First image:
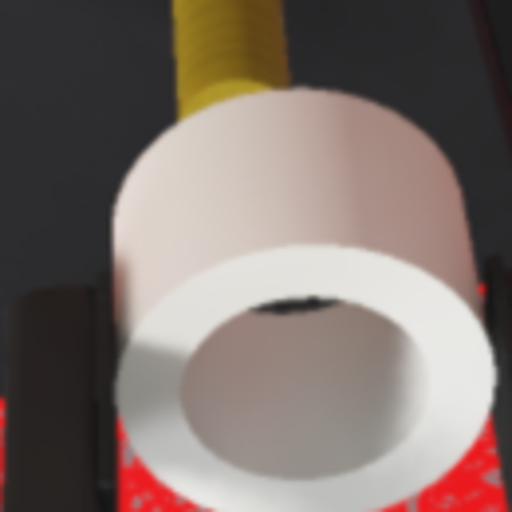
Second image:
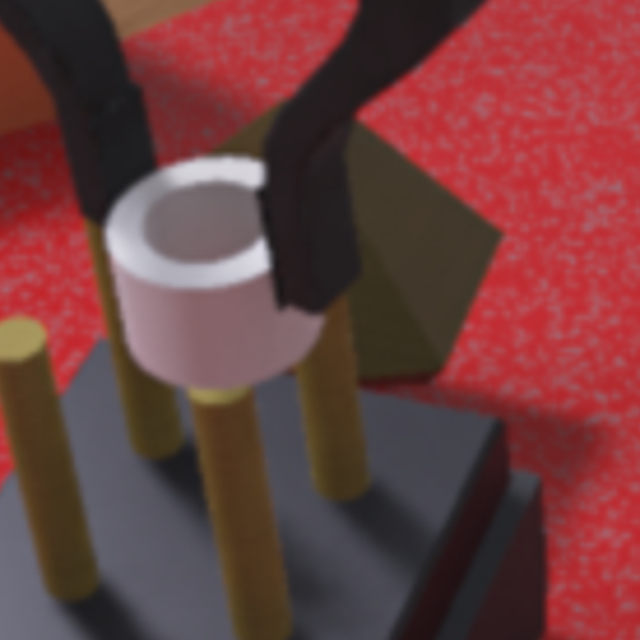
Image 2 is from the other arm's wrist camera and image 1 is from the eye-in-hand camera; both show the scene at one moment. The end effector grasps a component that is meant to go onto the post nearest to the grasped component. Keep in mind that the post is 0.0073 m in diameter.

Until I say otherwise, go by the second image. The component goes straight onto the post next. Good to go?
Yes. It's lined up and straight, so slide it straight on.
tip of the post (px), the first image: [236, 126]
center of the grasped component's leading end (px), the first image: [288, 227]
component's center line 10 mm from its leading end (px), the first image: [299, 337]
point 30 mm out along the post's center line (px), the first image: [263, 460]
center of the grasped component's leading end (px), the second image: [224, 324]
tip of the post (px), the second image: [219, 381]
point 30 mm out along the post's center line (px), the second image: [181, 171]
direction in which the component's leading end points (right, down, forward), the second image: [0.18, 0.78, 0.60]
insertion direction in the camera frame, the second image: [0.18, 0.78, 0.60]
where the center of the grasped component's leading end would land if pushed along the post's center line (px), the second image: [236, 391]
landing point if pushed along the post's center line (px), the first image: [278, 128]
